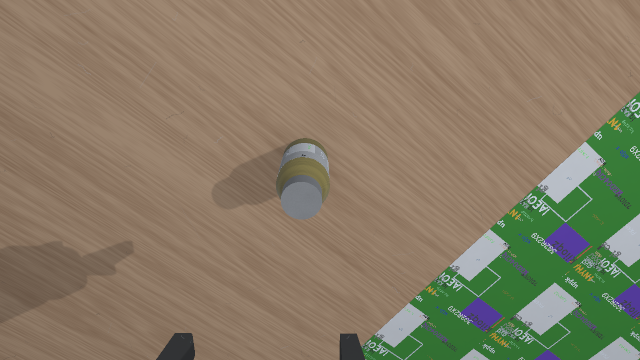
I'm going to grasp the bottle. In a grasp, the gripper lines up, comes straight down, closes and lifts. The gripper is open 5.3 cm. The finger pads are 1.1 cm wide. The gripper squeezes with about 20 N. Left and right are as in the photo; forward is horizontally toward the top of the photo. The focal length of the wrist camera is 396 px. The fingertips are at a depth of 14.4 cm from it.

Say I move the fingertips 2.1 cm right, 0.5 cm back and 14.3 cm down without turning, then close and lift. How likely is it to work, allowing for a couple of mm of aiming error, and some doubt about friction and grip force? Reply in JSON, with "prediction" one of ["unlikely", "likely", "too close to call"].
{"prediction": "too close to call"}

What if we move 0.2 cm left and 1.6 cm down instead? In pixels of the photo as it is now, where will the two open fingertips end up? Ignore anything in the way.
(201, 312) and (333, 313)

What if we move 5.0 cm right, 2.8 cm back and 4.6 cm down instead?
(328, 316) and (434, 317)

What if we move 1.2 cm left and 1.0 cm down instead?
(170, 323) and (307, 323)

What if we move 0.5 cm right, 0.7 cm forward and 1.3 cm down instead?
(213, 304) and (350, 304)

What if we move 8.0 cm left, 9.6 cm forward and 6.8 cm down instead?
(28, 53) and (151, 54)

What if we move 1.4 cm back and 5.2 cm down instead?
(227, 285) and (333, 285)

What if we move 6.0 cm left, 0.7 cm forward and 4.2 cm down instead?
(85, 261) and (202, 261)
